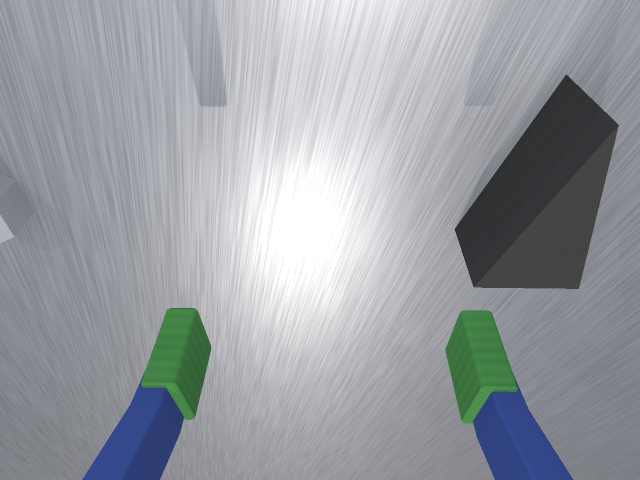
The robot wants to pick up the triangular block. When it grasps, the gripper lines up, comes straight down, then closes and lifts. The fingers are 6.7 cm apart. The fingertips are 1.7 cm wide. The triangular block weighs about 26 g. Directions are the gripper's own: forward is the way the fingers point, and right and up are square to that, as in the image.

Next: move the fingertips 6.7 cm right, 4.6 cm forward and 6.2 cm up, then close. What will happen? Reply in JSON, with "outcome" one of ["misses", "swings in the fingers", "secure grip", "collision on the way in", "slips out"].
{"outcome": "misses"}

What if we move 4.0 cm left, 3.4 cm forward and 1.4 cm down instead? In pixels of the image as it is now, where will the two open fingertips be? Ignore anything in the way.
(123, 268) and (308, 269)

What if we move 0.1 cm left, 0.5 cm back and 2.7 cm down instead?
(216, 391) and (433, 394)

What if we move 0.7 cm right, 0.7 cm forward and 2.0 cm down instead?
(247, 344) and (456, 346)

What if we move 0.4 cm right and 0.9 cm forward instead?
(225, 302) and (458, 303)
